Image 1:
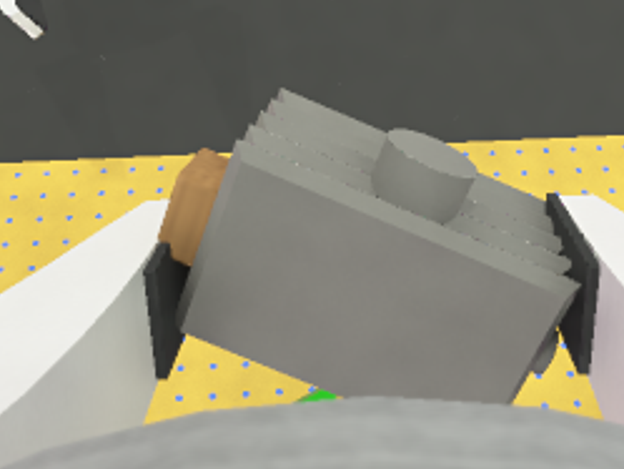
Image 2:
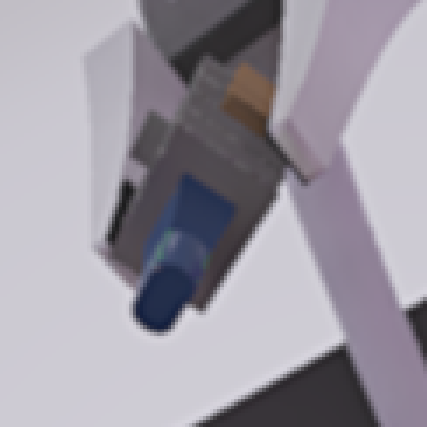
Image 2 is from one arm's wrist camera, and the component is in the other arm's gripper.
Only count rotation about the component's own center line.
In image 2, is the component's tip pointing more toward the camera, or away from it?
Toward

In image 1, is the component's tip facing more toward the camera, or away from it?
Away

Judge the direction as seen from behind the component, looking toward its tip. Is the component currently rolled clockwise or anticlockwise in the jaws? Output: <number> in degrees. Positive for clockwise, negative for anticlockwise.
+23
